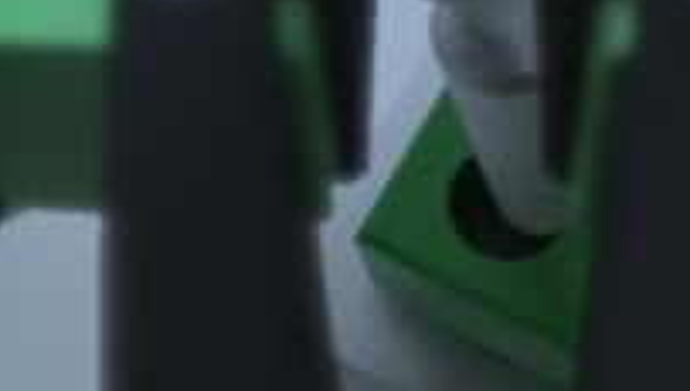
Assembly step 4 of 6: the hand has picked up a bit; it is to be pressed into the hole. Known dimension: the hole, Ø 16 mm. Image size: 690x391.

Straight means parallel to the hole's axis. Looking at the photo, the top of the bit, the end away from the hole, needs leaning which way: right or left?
right

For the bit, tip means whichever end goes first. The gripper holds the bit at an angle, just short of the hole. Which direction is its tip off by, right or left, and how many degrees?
Right, 7 degrees

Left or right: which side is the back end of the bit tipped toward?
Left

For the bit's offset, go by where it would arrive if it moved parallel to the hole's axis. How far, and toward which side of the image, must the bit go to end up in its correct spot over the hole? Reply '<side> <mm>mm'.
left 4.0mm

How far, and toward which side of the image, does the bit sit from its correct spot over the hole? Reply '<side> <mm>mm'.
right 4.0mm
